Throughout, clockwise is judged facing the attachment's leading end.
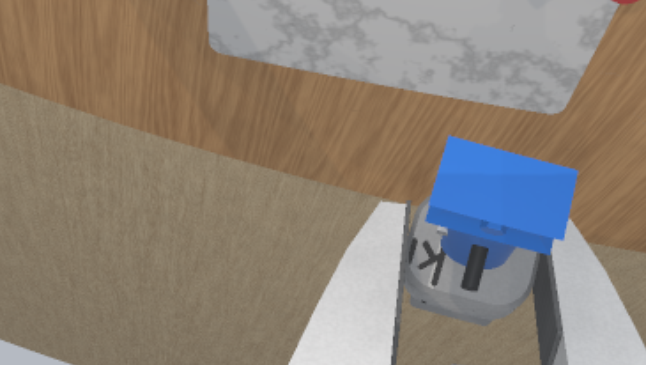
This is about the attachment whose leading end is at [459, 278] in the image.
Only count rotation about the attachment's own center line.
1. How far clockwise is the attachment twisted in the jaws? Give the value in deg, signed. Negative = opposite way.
-11
